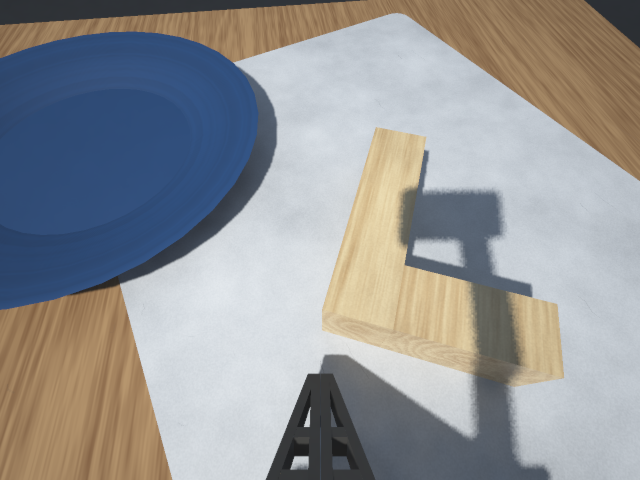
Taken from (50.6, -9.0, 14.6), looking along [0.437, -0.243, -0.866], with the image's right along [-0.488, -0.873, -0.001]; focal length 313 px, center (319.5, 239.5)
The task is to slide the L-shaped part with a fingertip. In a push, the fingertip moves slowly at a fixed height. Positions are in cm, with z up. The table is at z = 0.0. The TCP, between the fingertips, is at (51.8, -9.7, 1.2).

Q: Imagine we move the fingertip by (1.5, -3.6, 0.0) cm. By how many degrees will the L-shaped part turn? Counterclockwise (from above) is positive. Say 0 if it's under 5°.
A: 0

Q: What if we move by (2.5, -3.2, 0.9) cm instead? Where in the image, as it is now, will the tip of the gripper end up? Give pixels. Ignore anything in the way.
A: (357, 283)

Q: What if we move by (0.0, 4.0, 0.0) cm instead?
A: (222, 440)

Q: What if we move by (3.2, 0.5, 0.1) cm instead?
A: (274, 316)
